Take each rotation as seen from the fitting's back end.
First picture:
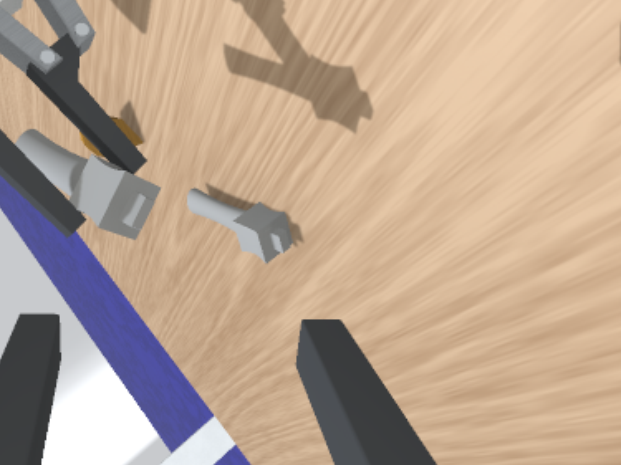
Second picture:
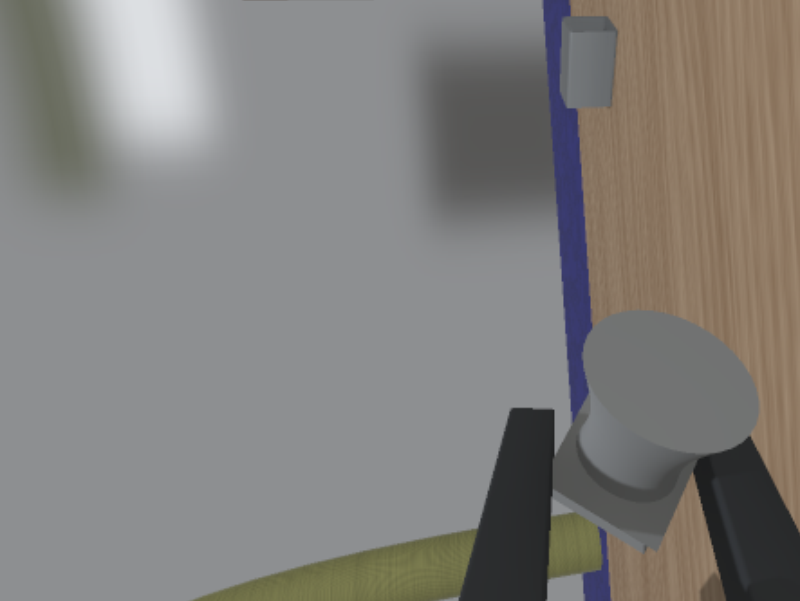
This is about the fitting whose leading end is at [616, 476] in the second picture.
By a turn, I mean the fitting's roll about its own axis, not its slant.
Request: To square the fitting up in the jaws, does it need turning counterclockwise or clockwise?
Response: Counterclockwise
